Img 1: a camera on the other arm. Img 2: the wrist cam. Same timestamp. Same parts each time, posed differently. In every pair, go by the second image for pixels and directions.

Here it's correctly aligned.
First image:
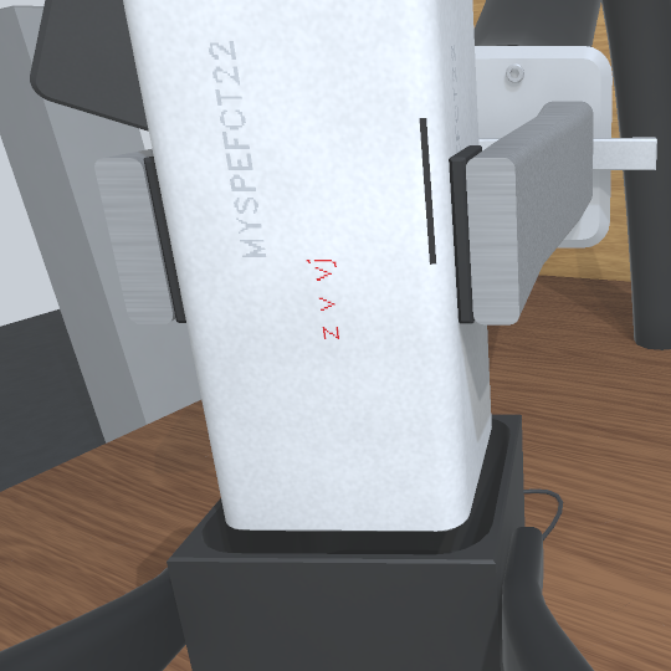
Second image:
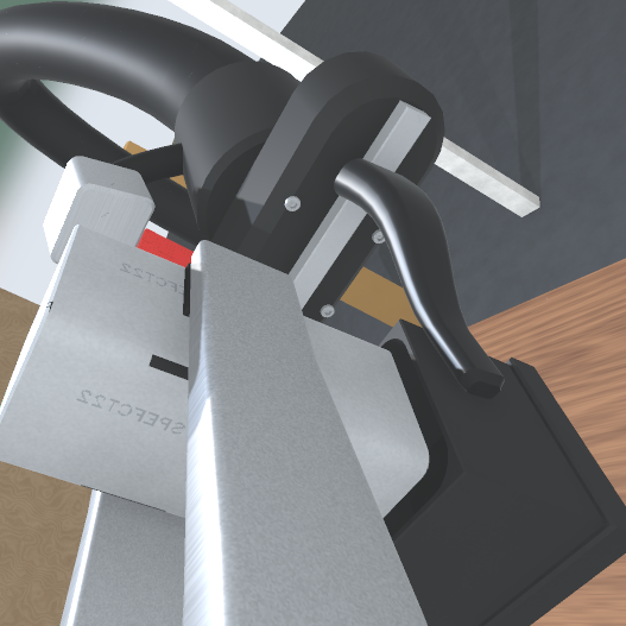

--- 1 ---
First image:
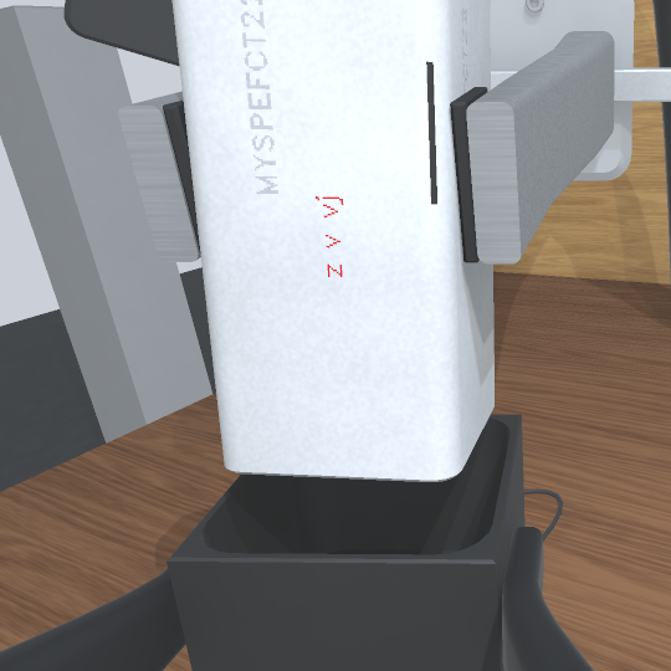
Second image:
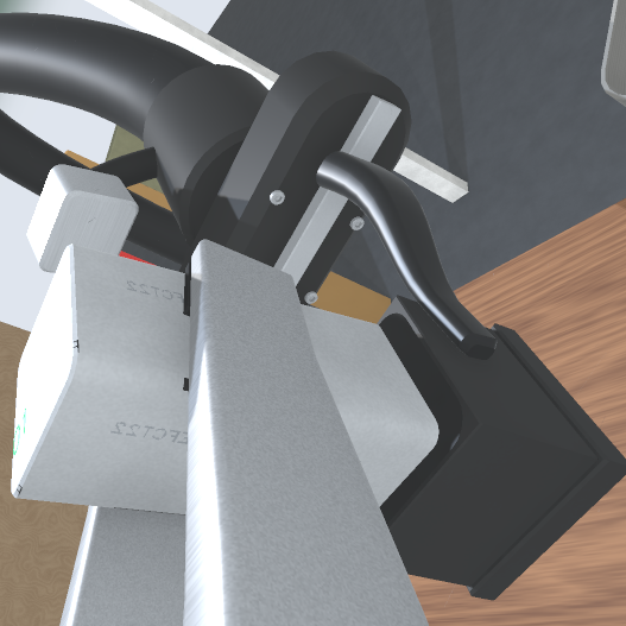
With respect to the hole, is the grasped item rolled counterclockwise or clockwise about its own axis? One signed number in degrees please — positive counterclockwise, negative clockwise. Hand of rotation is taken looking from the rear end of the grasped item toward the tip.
-3.2

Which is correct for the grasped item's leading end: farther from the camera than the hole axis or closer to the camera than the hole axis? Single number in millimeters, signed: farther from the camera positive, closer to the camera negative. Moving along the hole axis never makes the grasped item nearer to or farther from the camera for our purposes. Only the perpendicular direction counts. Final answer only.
-2.9

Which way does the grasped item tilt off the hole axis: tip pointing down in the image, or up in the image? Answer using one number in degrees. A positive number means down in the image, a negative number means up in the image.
-4.2

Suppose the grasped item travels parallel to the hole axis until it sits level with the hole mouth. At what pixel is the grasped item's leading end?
[384, 430]

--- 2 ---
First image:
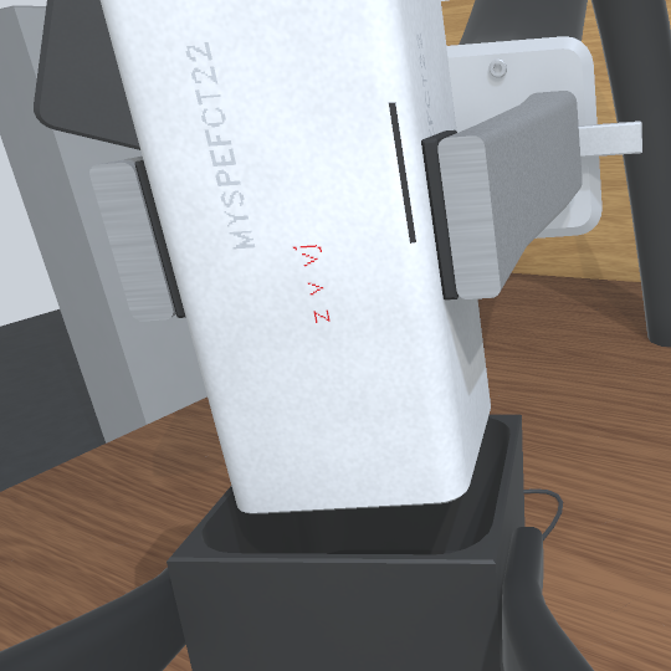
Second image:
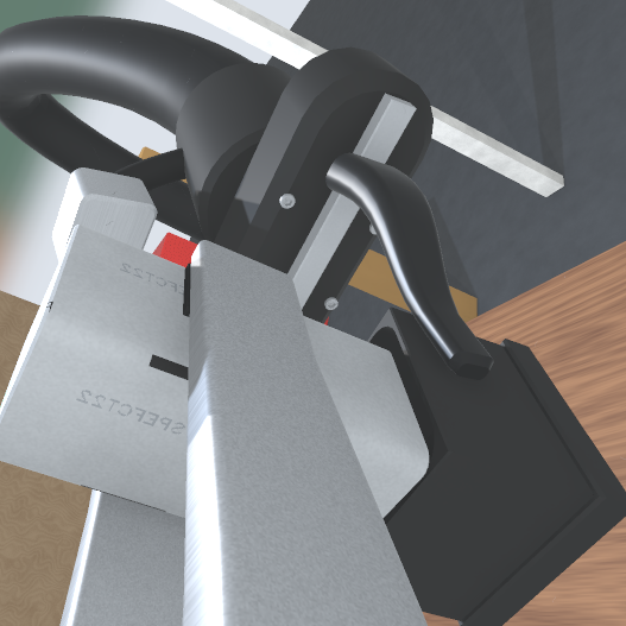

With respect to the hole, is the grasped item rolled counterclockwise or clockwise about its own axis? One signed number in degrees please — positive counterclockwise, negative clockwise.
0.0

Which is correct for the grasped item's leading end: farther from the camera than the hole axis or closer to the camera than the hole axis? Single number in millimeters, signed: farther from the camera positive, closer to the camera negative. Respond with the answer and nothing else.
-4.1

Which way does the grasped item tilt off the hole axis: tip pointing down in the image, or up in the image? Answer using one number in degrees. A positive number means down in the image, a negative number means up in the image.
3.0

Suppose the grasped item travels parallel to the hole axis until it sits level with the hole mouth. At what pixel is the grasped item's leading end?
[368, 454]

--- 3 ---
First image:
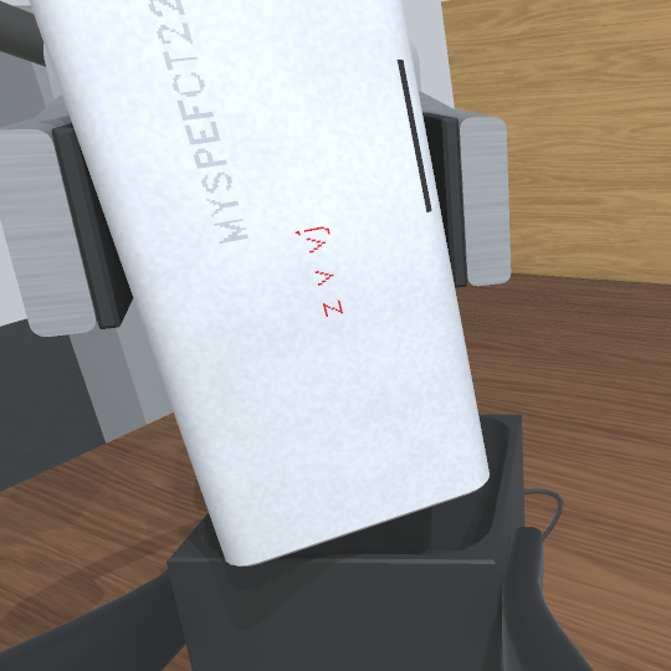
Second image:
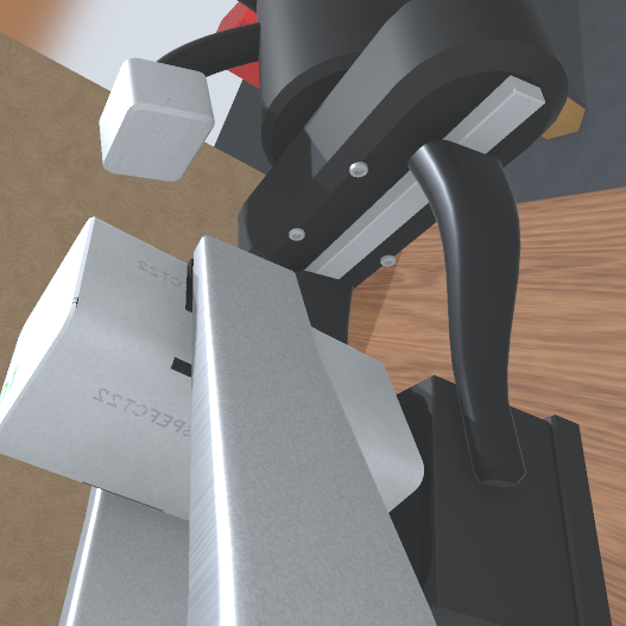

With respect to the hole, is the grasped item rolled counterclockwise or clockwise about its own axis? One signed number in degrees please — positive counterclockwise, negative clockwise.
24.5

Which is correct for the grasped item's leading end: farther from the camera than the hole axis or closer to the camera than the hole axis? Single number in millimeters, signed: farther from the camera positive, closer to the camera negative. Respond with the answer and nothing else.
2.1

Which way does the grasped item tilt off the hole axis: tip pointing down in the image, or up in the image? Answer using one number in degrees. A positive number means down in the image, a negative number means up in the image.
3.0

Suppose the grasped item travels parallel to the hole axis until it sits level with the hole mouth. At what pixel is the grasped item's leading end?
[370, 466]

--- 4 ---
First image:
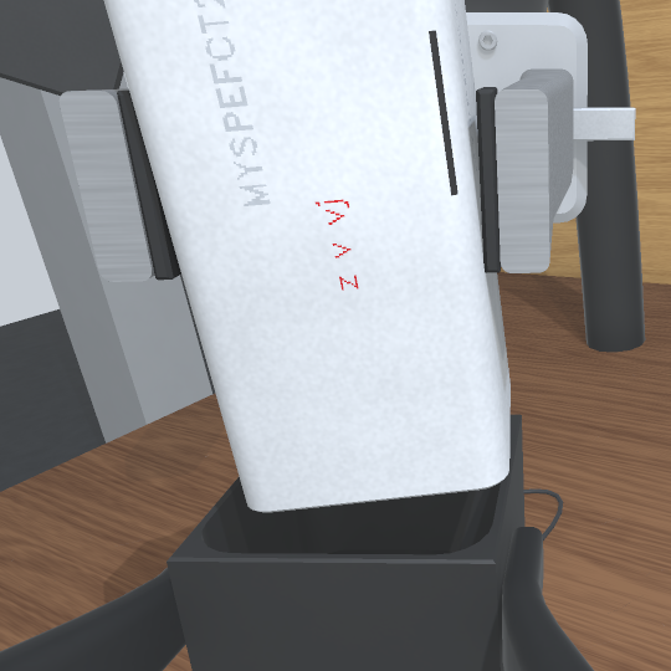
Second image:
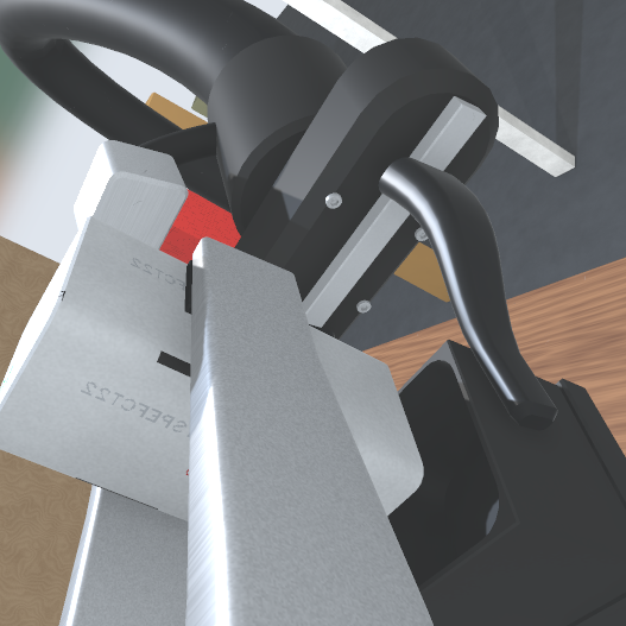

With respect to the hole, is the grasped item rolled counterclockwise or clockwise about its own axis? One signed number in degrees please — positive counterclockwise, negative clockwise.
5.0

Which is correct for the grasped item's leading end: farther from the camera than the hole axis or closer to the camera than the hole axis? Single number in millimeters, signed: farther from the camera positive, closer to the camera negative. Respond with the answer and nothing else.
7.3

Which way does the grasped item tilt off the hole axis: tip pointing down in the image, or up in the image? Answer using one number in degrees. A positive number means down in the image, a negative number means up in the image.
3.8

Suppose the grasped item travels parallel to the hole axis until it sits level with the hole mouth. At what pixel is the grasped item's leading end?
[388, 475]

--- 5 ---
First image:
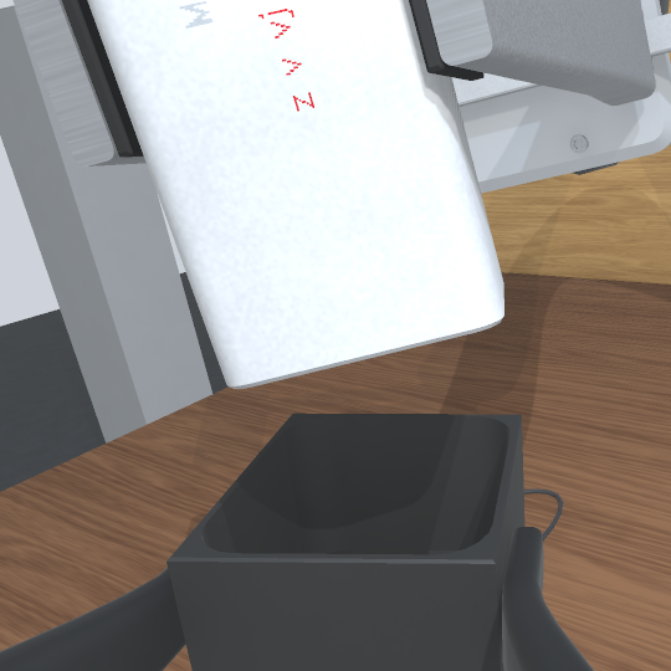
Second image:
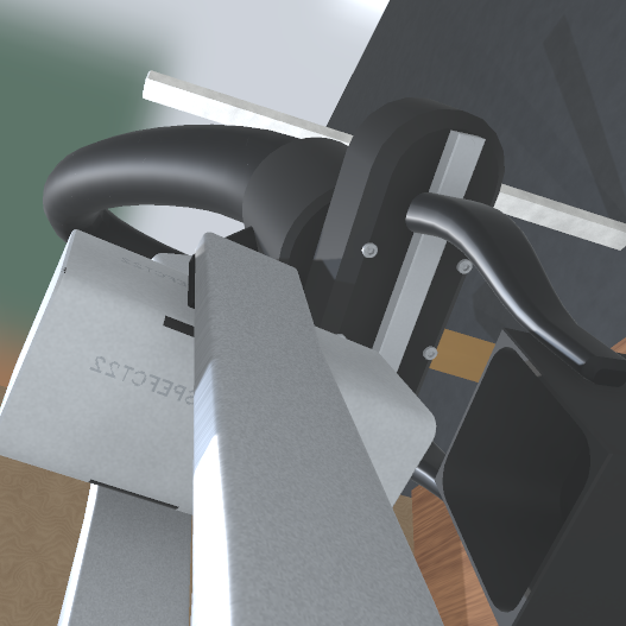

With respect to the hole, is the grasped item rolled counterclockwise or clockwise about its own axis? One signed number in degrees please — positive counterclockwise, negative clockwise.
7.1

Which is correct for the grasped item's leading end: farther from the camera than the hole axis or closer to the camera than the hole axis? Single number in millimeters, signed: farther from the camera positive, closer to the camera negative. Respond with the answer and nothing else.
7.8

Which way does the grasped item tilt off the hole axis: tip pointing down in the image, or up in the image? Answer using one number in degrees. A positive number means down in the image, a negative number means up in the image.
7.3

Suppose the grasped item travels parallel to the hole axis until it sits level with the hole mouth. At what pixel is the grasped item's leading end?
[483, 474]
